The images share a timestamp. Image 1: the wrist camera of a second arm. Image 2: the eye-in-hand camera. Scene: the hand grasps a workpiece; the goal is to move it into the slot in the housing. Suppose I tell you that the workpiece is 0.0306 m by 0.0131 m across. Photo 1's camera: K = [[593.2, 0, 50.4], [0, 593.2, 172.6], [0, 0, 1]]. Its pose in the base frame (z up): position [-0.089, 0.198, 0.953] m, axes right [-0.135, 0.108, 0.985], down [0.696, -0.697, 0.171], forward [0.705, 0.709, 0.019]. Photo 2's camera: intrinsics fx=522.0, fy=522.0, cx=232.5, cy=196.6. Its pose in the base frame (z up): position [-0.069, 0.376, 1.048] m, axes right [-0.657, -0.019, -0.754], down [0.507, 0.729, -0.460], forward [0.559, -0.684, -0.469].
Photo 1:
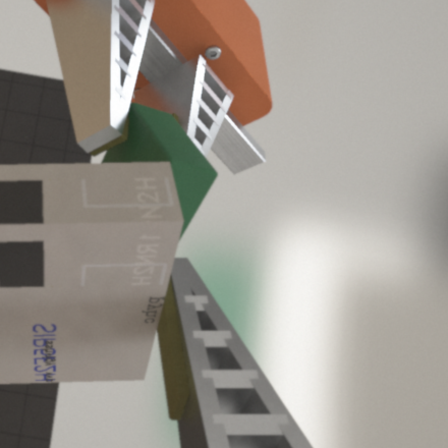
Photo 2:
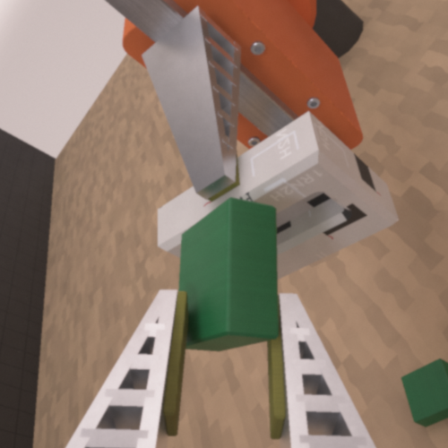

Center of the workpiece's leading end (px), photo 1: (164, 223)
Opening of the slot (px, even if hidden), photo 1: (57, 238)
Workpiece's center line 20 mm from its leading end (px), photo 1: (138, 177)
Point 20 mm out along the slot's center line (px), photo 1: (54, 172)
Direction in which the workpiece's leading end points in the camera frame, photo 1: [0.17, 0.51, -0.84]
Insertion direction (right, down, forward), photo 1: [0.03, 0.71, -0.70]
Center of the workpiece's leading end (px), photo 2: (225, 220)
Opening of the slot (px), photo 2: (288, 229)
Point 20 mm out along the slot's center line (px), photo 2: (299, 290)
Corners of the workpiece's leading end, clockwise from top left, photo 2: (183, 232), (230, 196), (274, 205), (221, 238)
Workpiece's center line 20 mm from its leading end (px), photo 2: (224, 297)
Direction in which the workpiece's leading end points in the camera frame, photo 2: [0.01, -0.92, 0.38]
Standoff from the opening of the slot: 6.7 mm
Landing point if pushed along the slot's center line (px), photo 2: (223, 199)
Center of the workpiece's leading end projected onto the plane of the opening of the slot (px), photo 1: (169, 246)
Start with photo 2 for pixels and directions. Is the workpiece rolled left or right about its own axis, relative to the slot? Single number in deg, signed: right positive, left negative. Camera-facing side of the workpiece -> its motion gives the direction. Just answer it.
-23
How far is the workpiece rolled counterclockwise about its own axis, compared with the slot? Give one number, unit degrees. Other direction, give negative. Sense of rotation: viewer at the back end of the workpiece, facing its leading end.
23
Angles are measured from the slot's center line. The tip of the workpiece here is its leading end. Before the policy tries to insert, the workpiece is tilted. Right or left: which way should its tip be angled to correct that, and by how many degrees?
Left, 7 degrees
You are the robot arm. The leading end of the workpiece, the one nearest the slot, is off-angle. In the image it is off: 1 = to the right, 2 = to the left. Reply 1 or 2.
1
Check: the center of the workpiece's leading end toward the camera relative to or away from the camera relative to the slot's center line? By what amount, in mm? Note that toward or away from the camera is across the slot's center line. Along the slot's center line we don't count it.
18.2 mm toward
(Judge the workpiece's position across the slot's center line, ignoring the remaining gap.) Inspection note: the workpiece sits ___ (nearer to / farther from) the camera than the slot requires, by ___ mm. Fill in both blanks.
Nearer to, 18.2 mm
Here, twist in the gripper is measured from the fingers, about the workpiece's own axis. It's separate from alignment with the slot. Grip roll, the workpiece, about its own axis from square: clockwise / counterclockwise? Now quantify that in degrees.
26° clockwise
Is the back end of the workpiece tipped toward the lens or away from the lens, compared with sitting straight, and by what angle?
Away from the lens, 15°
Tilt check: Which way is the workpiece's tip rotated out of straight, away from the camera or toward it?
The tip is rotated 15° toward the camera.
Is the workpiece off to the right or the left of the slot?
It's off to the left.
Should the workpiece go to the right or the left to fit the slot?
It should go to the right.
